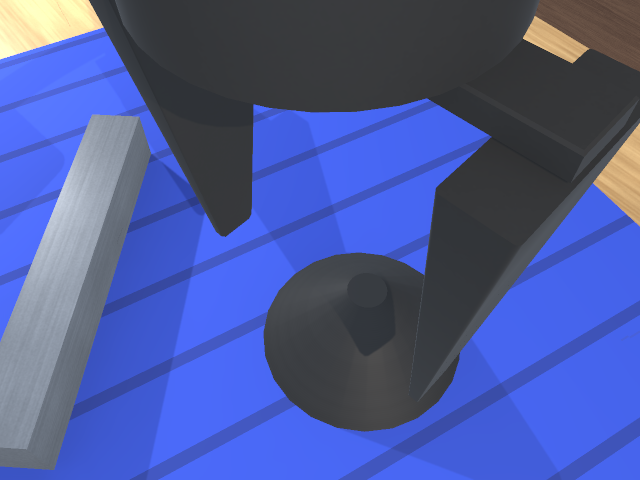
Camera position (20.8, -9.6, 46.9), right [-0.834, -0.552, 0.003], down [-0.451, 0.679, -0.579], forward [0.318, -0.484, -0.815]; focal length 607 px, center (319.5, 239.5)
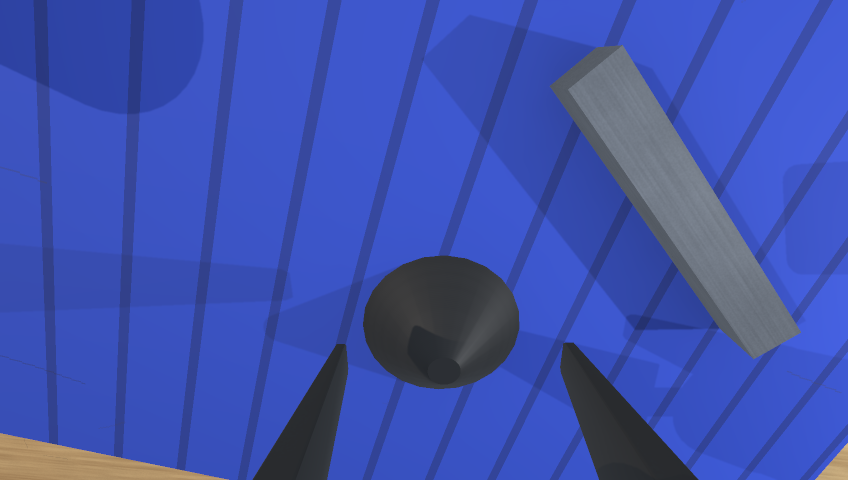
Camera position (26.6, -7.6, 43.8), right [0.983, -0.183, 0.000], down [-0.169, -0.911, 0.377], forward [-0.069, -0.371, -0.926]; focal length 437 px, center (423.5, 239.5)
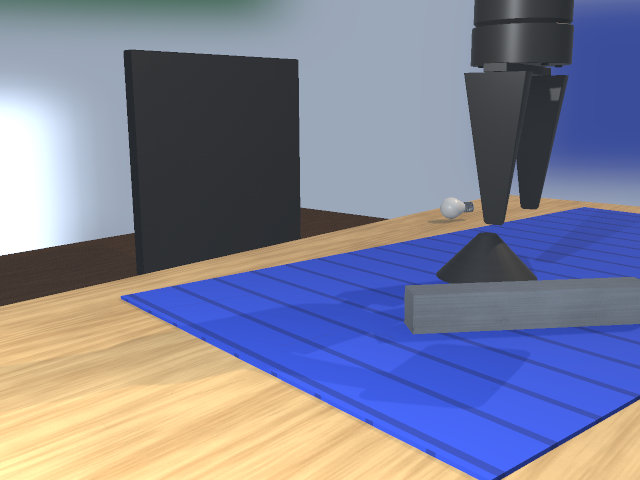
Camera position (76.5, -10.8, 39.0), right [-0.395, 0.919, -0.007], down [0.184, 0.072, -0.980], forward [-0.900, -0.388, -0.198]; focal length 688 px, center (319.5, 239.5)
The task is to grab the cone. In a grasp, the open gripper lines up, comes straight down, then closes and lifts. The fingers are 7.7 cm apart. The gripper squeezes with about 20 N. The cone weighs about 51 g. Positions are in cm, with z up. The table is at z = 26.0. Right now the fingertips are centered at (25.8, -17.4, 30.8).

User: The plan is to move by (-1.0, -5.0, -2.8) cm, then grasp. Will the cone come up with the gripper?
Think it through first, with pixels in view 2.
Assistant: Open fingertips: (363, 409) and (530, 408)
Their height above the table: 2.0 cm
Way in: clear.
Between the pads: nothing. They close 0.7 cm to the side of it.
Answer: No.

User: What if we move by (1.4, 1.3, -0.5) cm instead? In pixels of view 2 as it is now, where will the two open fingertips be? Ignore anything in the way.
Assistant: (377, 312) and (593, 310)

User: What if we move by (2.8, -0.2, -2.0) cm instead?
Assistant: (424, 318) and (617, 317)

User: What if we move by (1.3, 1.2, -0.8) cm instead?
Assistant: (376, 310) and (587, 309)

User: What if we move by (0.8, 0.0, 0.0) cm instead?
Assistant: (368, 353) and (583, 352)

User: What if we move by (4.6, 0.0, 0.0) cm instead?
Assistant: (474, 337) and (693, 335)
